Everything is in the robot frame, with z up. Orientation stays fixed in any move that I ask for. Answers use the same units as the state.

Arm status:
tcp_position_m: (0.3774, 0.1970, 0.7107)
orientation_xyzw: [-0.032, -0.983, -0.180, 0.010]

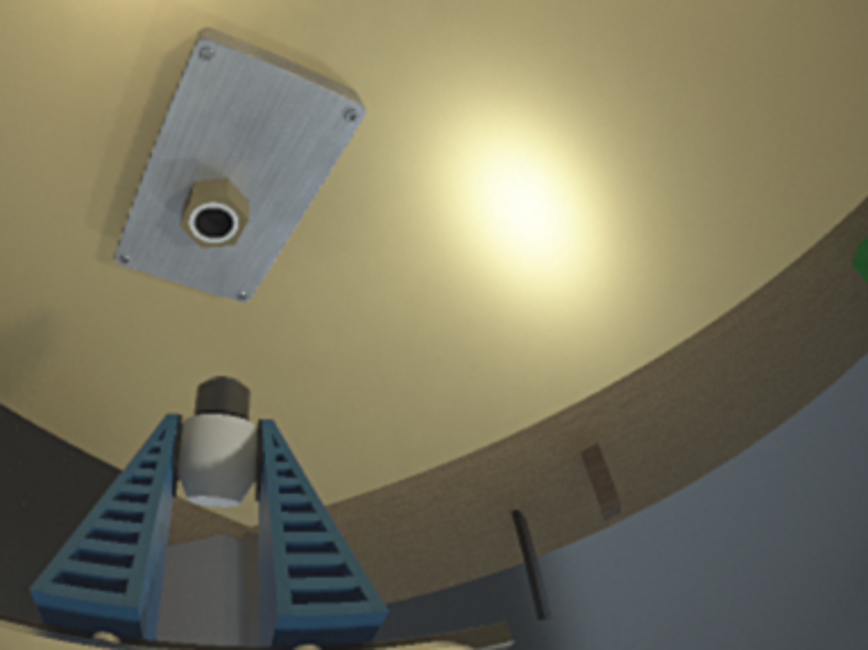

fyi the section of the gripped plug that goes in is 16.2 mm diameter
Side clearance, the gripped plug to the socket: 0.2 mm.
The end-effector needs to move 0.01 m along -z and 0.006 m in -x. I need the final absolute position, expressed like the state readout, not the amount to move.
(0.3714, 0.1970, 0.7007)
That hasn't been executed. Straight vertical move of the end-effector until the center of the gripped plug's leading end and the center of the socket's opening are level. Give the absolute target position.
(0.3774, 0.1970, 0.6318)
